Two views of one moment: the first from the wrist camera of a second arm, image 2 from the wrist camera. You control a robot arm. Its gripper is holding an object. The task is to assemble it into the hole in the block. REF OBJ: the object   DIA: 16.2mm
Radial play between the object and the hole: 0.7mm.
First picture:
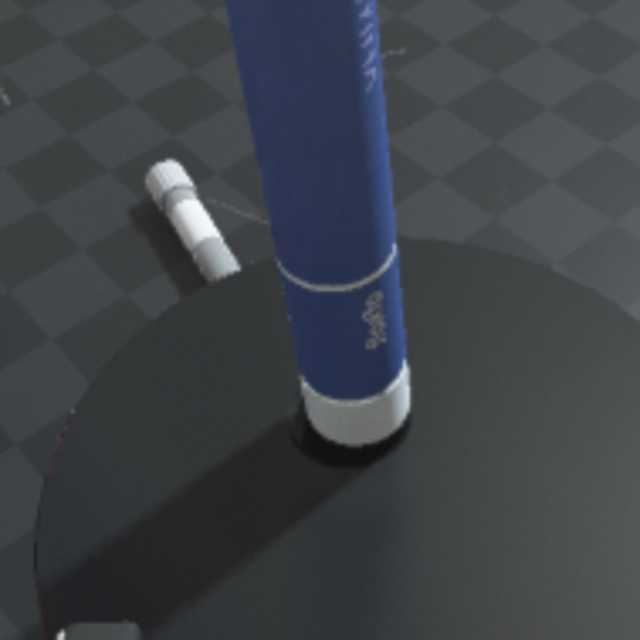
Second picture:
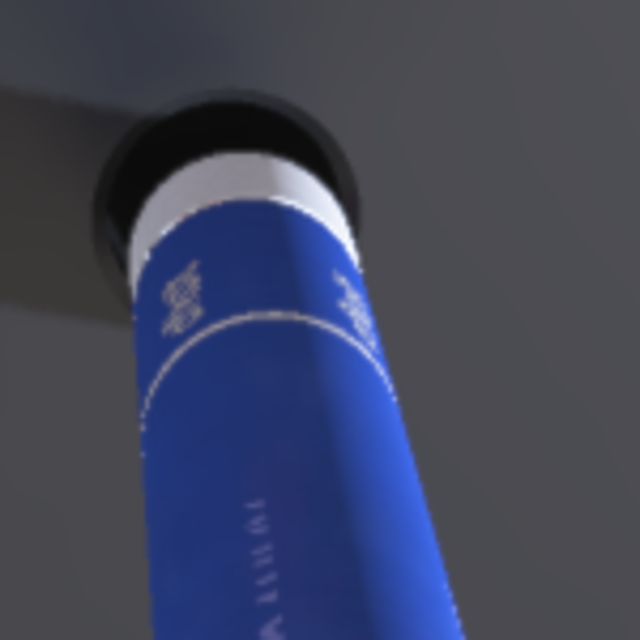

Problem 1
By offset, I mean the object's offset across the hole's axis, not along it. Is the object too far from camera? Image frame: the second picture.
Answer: Yes

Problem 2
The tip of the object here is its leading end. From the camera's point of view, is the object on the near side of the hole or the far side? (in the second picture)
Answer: The far side.

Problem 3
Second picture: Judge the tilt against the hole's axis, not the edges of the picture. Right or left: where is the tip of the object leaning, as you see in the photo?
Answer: right
